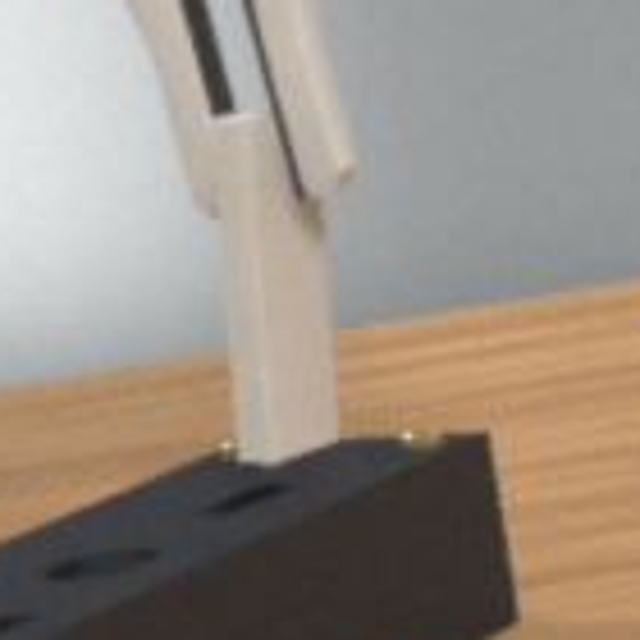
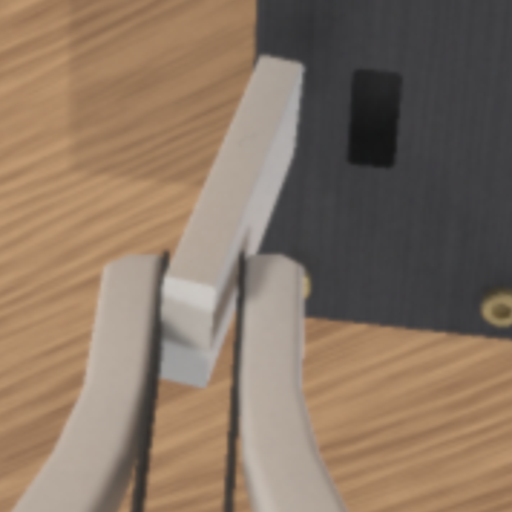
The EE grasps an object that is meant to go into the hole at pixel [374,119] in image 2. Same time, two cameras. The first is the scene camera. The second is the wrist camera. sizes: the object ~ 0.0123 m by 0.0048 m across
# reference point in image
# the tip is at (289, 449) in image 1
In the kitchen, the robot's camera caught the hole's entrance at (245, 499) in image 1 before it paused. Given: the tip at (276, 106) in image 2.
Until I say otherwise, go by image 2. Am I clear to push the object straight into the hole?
No. Swing the object's rear end 6° right, pivoting on its tip. Twist it 3° counterclockwise, as seen from its rear end. Shift the object 10.8 mm right and 3.9 mm farther from the camera. Then guide it straight in.
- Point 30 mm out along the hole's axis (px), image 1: (196, 230)
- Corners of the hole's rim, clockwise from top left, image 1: (190, 515), (257, 485), (298, 483), (232, 513)
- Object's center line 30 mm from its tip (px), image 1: (268, 170)
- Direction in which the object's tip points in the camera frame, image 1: [0.06, 0.97, 0.24]
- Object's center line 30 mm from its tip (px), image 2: (203, 288)
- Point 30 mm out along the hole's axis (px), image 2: (350, 296)
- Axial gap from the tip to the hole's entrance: 6.3 mm
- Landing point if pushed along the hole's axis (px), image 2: (284, 73)
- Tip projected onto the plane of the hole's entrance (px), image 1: (299, 507)
